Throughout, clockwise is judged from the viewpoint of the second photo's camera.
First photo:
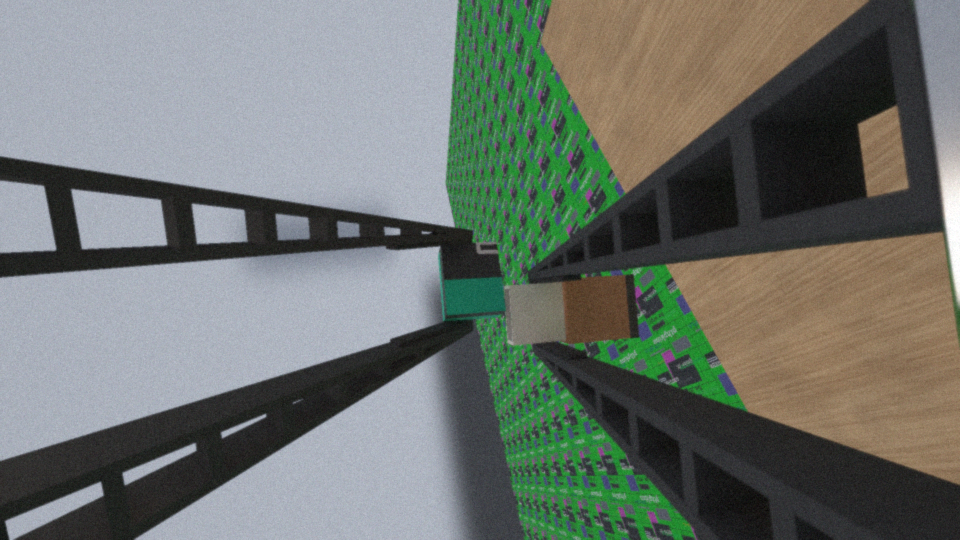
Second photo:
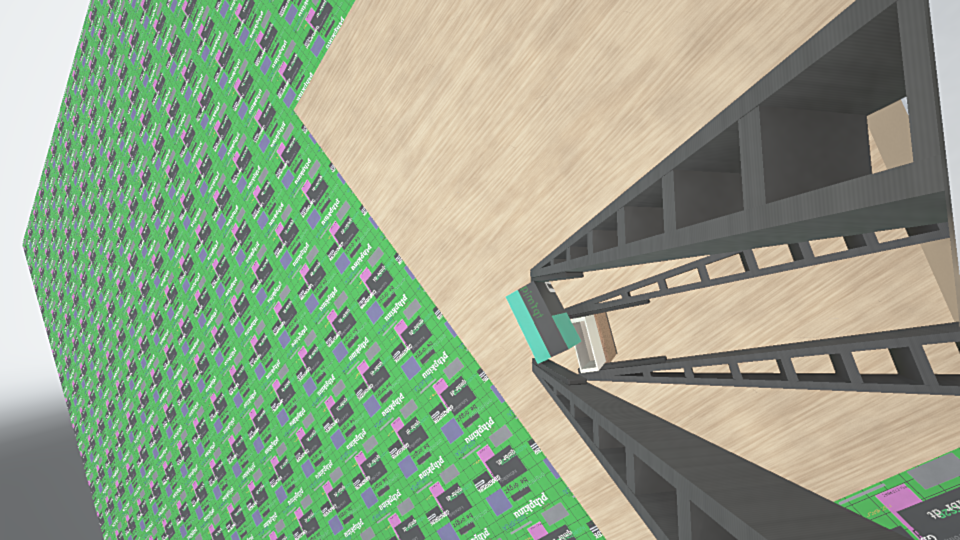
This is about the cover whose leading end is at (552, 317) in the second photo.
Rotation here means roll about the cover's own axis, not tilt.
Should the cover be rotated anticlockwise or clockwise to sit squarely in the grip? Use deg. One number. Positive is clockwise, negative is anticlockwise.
27
